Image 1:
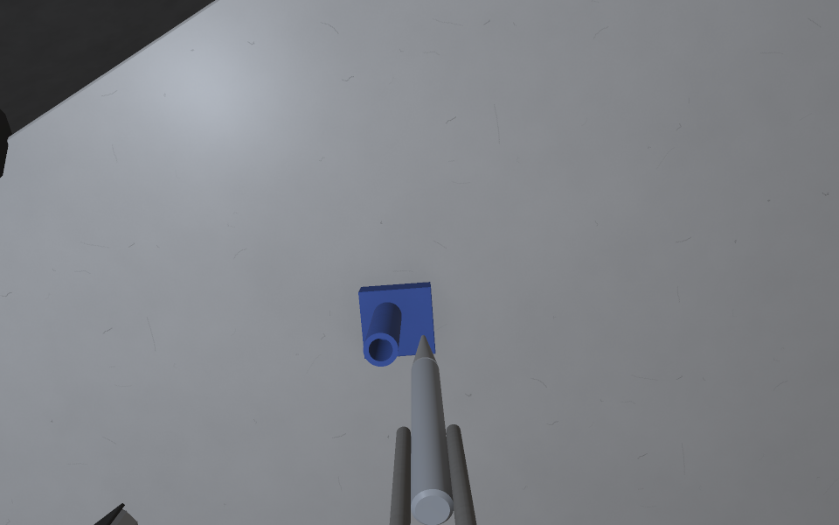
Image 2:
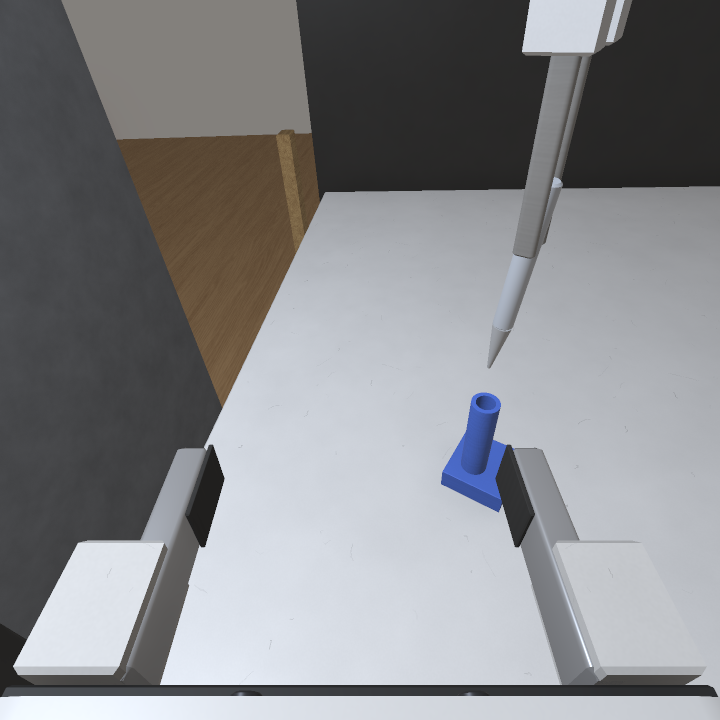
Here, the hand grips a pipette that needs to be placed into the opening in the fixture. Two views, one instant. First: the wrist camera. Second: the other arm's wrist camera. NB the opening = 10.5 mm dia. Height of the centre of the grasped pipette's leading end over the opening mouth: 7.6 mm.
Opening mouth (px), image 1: (380, 349)
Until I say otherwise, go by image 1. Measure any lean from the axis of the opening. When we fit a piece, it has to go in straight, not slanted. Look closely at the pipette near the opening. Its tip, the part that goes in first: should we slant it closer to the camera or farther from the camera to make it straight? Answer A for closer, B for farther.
B
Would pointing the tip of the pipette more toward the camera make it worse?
Yes
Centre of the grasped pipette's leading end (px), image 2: (488, 367)
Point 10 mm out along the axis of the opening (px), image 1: (379, 357)
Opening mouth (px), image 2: (485, 402)
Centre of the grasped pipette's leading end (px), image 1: (423, 337)
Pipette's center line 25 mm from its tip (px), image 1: (424, 363)
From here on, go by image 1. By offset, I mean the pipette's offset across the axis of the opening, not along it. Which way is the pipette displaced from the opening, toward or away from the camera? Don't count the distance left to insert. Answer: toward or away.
toward
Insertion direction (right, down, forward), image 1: [-0.01, -0.17, 0.99]
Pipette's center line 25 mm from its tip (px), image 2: (500, 332)
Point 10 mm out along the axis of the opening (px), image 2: (488, 389)
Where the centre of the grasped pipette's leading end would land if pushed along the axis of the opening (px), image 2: (486, 377)
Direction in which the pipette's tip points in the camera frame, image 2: [-0.02, 0.72, 0.69]
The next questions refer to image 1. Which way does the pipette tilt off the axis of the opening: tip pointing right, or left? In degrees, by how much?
1° left
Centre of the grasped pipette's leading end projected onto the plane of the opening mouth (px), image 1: (423, 332)
